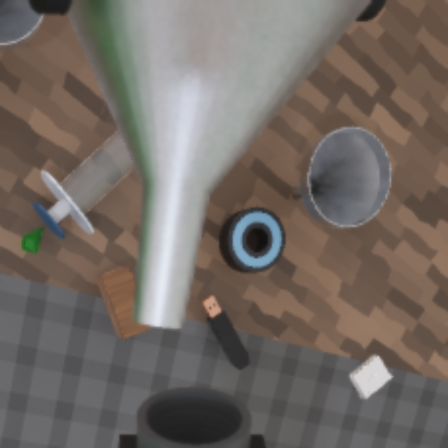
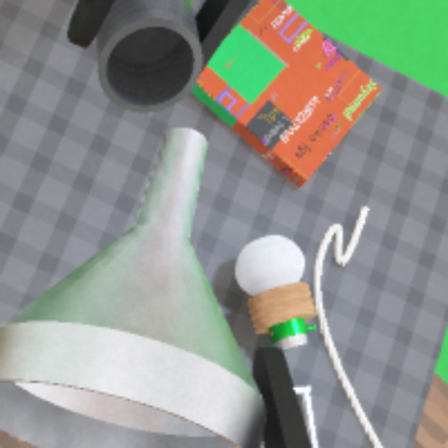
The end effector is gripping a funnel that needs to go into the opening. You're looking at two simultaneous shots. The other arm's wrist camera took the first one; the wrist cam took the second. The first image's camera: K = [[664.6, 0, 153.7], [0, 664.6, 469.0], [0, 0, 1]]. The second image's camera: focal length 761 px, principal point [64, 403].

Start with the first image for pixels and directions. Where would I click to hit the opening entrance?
[193, 416]
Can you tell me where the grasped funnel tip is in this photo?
[157, 324]
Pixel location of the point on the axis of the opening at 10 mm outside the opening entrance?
[195, 370]
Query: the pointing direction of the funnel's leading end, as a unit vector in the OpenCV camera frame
[-0.14, 0.95, 0.28]
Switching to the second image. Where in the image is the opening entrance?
[150, 68]
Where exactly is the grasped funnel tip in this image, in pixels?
[185, 142]
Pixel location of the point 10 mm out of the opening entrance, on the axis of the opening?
[154, 98]
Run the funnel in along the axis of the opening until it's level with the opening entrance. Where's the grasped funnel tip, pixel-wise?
[175, 84]
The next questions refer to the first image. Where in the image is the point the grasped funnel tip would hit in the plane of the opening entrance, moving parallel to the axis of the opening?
[157, 414]
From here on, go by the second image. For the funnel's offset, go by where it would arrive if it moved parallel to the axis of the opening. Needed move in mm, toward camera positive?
5.3 mm
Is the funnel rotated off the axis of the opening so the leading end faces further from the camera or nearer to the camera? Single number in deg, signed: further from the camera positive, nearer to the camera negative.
-10.9
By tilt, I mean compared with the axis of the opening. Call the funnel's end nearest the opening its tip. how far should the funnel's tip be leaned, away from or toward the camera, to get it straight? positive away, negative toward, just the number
+10.9°
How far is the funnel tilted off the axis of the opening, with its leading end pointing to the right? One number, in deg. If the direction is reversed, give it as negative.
20.3
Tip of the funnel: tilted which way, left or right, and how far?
20.3° to the right
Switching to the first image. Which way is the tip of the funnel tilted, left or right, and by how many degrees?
Left, 7.2 degrees
